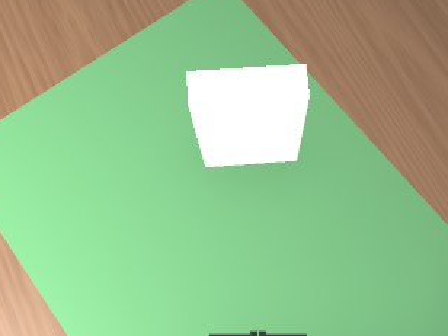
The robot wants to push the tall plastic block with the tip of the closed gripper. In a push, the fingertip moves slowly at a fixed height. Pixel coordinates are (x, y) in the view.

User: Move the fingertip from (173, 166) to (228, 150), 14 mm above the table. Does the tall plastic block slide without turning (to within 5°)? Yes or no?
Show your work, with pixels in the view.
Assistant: In the view, it goes mostly right.
The center of mass is at (249, 122). Projected to the push's height, it's at (250, 144).
The push's line passes through the center of mass.
Pushing right, through the center of mass, slides it with almost no turn.
Answer: Yes
